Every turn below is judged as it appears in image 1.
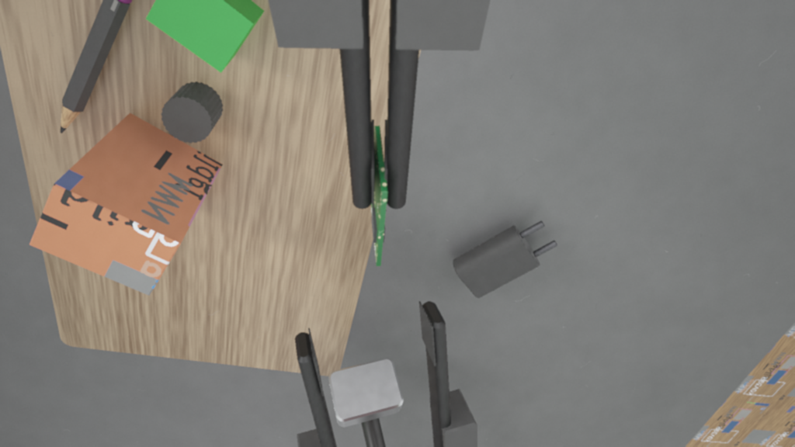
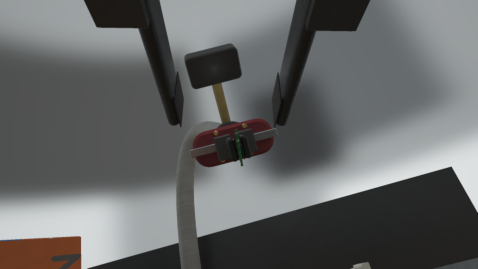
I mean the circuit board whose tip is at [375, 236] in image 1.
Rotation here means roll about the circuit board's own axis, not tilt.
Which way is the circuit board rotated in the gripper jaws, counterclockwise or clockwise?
counterclockwise
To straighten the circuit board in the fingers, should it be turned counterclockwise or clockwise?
clockwise
